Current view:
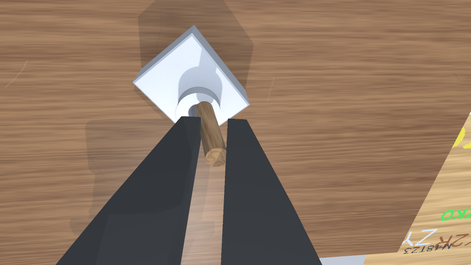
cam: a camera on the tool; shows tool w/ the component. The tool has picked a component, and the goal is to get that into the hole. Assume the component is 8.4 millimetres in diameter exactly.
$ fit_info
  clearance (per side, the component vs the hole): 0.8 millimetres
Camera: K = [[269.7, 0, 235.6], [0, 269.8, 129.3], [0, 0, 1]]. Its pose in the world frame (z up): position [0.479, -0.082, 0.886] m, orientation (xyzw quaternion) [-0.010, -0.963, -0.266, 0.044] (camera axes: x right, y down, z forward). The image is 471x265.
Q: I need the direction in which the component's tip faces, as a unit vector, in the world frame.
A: [0.13, -0.01, -0.99]
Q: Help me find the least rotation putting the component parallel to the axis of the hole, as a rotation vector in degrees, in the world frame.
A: [0, 7, 0]
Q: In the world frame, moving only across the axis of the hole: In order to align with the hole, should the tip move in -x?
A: No
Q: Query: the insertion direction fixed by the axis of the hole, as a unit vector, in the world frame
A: [0.00, 0.00, -1.00]
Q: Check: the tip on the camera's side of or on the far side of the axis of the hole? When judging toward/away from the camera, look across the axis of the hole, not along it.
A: Camera's side
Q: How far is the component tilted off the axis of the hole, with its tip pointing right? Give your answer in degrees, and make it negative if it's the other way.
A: -7
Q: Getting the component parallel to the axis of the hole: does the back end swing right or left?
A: Left
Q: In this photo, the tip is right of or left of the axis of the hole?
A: Right
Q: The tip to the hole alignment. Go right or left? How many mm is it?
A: 2.6 mm left
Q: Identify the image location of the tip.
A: [204, 109]
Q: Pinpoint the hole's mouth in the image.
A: [198, 113]
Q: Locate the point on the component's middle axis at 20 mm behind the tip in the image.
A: [209, 130]
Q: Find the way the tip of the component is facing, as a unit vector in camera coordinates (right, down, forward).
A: [-0.22, -0.51, 0.83]
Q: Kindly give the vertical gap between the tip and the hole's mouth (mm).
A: 3.6
